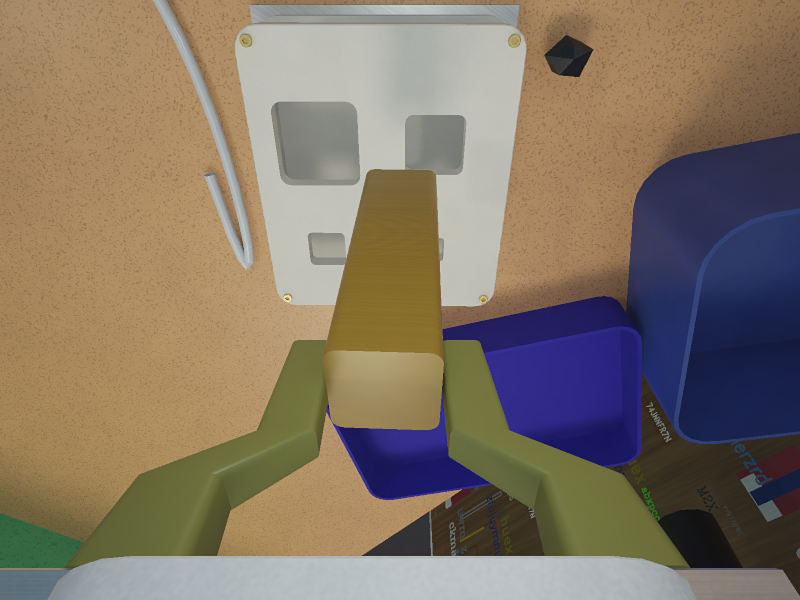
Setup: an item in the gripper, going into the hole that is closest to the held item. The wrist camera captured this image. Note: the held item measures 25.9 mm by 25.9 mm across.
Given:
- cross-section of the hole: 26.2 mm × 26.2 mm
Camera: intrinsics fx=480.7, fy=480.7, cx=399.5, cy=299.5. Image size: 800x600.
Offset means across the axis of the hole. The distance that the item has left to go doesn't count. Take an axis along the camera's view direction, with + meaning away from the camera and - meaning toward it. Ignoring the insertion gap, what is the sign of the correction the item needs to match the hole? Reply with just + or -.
-
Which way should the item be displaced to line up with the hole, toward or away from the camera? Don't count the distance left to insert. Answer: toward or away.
toward
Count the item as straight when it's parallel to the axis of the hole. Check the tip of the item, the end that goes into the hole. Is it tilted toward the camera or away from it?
Toward the camera
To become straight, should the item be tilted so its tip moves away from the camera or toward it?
It should be tilted so its tip moves away from the camera.
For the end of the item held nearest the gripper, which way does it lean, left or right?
left
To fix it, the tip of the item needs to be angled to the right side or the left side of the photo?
It needs to be angled to the left side.
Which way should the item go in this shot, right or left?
It should go right.
